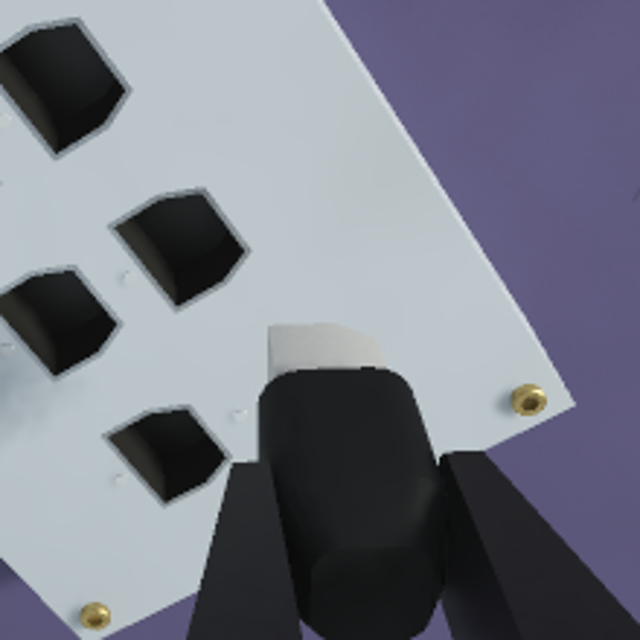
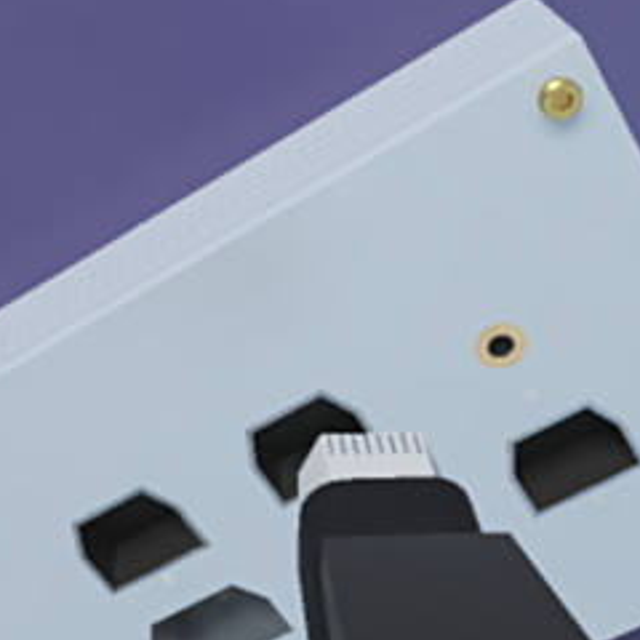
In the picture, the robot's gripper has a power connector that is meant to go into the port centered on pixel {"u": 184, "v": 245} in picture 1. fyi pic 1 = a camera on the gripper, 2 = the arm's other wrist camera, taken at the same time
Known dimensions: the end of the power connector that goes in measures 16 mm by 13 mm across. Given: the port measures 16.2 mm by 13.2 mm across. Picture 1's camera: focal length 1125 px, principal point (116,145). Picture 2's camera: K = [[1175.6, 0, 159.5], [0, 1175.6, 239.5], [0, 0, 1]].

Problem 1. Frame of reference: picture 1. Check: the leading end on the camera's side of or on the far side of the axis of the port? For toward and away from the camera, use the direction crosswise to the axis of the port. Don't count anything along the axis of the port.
far side
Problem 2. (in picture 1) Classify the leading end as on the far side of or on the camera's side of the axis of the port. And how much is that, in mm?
5.4 mm to the far side
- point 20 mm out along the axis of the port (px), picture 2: (327,540)
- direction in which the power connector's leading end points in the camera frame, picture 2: [0.00, -0.45, 0.89]
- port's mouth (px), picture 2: (309,446)
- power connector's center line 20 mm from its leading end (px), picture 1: (348,494)
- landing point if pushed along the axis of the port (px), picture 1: (291,260)
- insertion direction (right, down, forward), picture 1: [0.01, -0.43, 0.90]
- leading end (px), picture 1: (321,377)
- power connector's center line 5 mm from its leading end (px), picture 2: (375,506)
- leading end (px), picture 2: (368,478)
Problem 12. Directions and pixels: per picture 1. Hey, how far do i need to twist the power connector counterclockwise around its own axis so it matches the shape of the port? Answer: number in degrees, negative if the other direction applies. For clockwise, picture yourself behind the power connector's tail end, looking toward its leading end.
31
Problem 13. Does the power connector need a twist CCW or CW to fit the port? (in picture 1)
It needs a 31° twist CCW.
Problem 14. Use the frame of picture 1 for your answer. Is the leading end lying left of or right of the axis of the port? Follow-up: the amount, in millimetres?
14.5 mm right
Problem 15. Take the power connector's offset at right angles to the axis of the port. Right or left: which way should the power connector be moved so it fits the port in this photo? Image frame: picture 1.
left
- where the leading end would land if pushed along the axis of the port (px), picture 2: (335,354)
